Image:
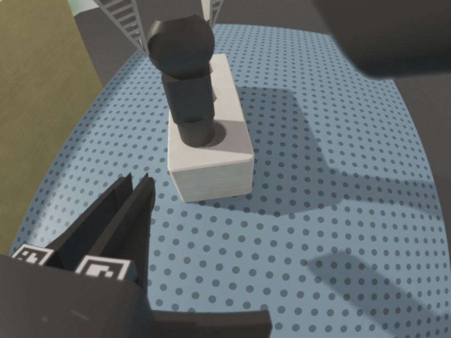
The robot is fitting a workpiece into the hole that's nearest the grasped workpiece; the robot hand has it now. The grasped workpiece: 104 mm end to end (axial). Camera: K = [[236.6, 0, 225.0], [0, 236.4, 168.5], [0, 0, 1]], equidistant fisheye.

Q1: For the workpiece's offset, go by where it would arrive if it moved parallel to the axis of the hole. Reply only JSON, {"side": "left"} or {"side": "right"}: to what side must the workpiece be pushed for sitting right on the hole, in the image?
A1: {"side": "right"}

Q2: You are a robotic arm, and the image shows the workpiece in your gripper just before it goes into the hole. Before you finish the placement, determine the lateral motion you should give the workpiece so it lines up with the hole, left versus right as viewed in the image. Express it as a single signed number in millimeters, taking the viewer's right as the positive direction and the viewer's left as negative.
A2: +9 mm
